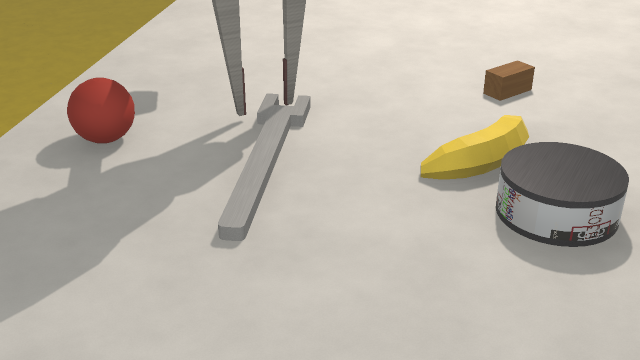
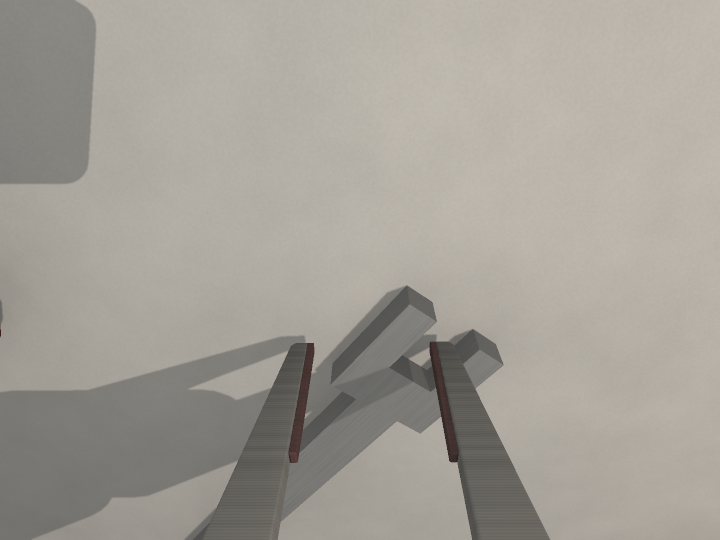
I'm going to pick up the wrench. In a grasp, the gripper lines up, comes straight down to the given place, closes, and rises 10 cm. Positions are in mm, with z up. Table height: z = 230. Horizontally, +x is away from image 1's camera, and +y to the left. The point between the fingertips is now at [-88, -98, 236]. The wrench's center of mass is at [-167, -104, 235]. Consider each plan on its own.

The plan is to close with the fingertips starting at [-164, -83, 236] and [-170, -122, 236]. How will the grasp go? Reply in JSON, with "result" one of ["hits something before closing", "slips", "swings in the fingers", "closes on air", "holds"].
{"result": "holds"}

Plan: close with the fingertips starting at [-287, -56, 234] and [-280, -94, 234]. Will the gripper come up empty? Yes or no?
Yes

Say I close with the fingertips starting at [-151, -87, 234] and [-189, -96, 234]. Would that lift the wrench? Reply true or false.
false

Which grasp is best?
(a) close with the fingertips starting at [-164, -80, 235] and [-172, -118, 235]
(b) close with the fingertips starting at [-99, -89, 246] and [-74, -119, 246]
(a)

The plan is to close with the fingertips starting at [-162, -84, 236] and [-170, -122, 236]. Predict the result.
It's held firmly, and lifts cleanly.

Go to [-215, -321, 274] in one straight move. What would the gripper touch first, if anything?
The wrench

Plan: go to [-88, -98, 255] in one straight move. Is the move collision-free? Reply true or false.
true

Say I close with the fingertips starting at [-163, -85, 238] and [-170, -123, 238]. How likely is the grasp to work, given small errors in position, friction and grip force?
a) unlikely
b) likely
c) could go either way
c

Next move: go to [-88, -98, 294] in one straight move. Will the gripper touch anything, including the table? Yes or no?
No
